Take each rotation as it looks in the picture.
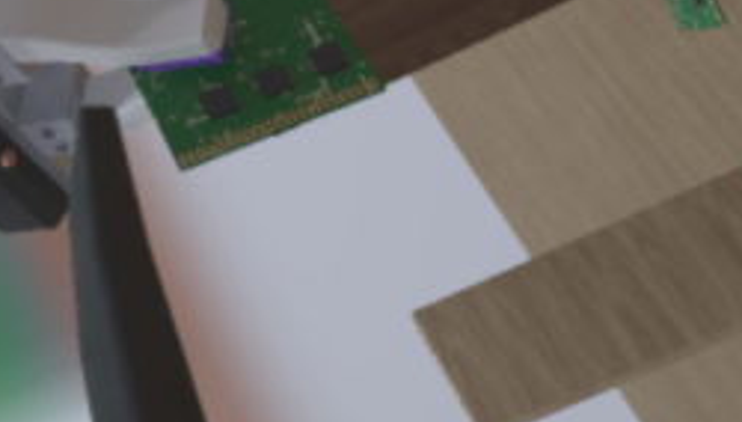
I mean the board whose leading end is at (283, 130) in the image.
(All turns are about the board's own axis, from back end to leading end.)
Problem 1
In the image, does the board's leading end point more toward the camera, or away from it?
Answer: Toward
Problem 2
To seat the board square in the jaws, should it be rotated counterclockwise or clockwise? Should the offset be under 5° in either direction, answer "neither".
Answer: Counterclockwise
